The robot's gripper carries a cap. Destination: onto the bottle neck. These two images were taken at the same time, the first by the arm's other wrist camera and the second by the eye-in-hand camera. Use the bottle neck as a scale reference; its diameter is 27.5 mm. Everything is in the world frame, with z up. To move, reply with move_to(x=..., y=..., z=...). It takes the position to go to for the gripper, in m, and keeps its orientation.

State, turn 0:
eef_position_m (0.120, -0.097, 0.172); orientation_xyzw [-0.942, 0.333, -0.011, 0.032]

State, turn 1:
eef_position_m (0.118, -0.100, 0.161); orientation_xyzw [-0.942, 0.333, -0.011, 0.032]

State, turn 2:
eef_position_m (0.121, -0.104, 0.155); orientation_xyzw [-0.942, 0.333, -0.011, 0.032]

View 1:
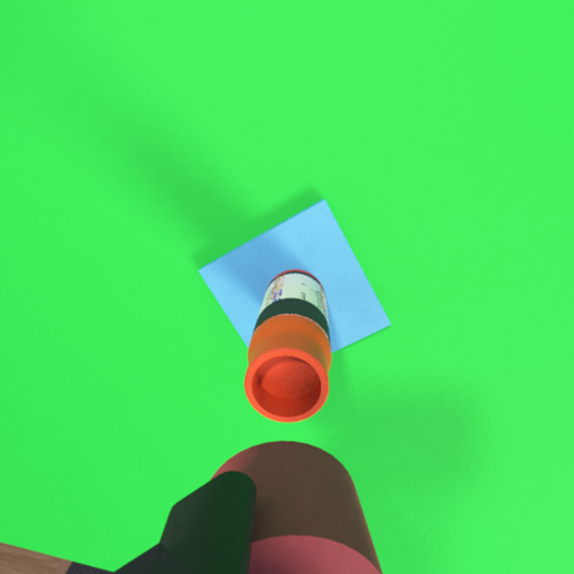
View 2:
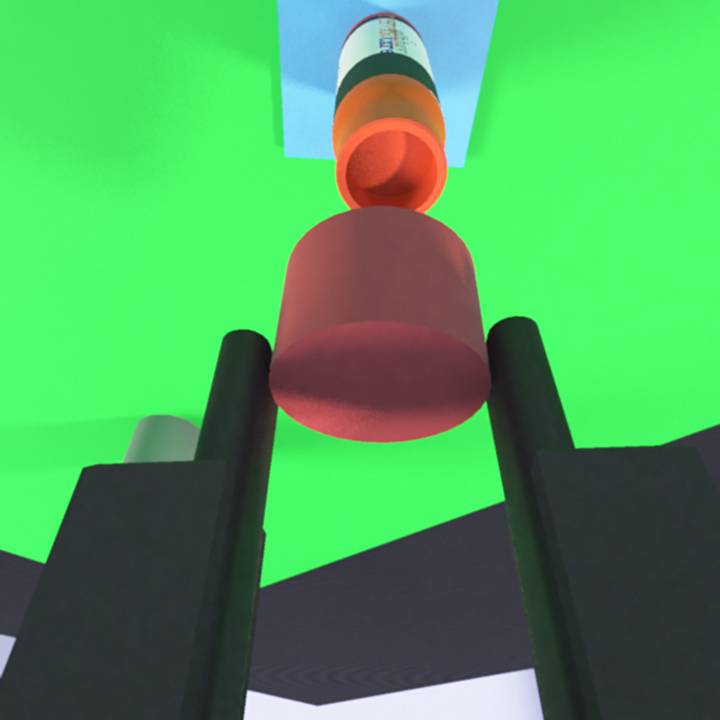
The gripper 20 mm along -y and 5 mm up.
move_to(x=0.121, y=-0.124, z=0.160)
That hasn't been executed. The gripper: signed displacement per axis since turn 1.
(0.003, -0.004, -0.006)
